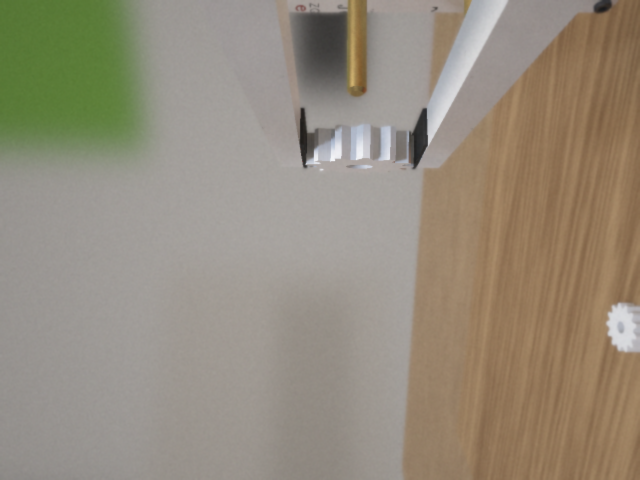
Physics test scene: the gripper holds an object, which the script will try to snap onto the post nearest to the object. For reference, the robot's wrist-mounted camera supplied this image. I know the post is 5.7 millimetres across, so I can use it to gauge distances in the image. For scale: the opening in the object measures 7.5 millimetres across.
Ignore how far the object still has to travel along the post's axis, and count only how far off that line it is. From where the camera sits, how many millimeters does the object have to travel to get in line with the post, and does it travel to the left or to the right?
1 mm, to the left
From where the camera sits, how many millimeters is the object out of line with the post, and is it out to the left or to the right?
1 mm, to the right
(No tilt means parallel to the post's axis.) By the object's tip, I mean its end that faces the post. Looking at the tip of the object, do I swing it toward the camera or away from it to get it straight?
Away
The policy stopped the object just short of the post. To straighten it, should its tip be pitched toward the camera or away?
Its tip should be pitched away from the camera.
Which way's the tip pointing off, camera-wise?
Toward the camera.
